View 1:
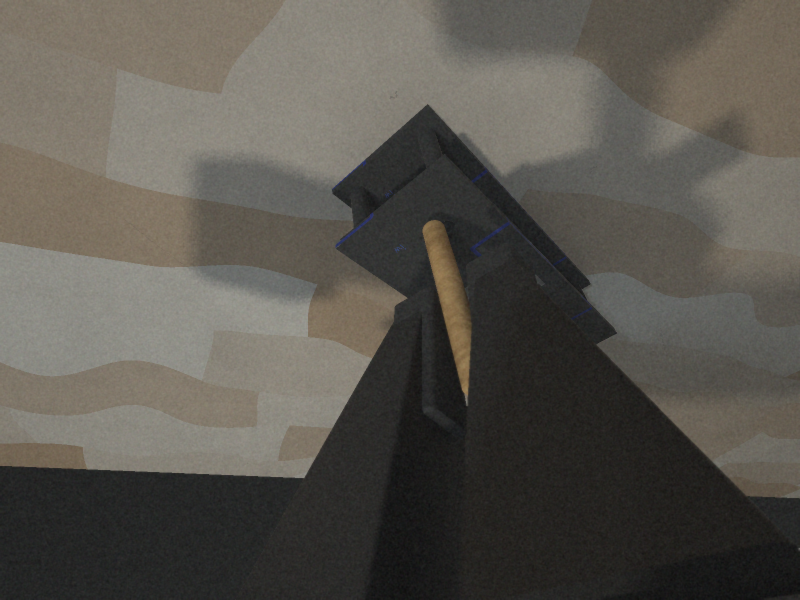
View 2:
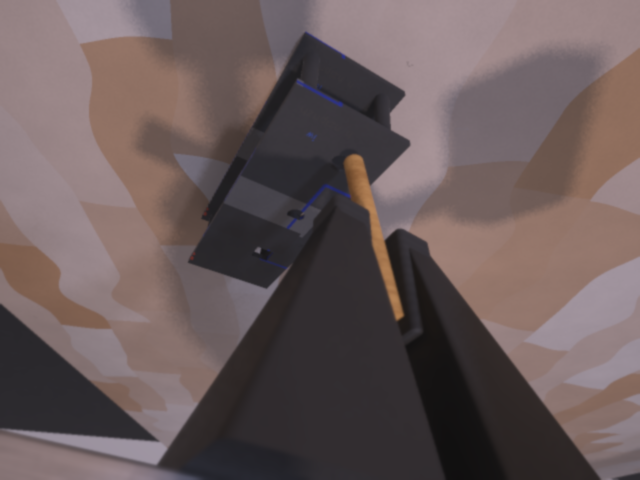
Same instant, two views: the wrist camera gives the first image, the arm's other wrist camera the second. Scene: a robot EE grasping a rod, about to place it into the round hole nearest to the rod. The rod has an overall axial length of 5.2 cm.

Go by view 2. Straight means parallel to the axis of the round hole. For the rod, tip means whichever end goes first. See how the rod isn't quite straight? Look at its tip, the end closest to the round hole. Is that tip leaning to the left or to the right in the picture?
Left
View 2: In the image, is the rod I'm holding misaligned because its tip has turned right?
No
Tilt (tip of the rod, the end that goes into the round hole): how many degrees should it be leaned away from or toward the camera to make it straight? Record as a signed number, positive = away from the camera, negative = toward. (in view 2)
-5°
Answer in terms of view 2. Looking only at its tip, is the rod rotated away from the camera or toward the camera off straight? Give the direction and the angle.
Away from the camera, 5°
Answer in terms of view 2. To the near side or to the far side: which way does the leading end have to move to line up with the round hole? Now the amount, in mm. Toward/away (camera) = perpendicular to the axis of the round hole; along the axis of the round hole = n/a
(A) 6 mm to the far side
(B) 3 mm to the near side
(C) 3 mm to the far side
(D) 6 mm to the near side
A
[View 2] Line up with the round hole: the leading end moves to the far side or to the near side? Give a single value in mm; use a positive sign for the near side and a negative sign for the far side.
-6
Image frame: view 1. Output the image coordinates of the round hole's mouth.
(445, 230)
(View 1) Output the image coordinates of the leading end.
(433, 230)
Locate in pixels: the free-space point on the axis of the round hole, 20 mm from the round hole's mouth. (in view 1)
(461, 284)
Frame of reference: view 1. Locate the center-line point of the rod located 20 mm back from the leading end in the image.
(447, 276)
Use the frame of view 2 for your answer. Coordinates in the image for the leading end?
(353, 162)
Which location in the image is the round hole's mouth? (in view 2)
(340, 163)
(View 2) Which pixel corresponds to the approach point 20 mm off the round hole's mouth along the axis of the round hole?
(337, 212)
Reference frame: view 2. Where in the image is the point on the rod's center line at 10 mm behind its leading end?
(358, 185)
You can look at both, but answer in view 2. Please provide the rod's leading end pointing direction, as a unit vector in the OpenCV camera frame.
[-0.09, -0.74, 0.66]
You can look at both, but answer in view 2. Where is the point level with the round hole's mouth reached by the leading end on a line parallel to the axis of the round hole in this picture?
(353, 148)
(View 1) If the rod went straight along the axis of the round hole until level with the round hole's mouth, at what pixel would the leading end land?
(429, 215)
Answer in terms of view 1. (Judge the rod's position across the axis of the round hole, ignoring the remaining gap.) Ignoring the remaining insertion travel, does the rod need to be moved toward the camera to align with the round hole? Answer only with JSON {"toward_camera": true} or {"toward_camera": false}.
{"toward_camera": false}
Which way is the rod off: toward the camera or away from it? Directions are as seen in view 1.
Toward the camera, 6 mm.
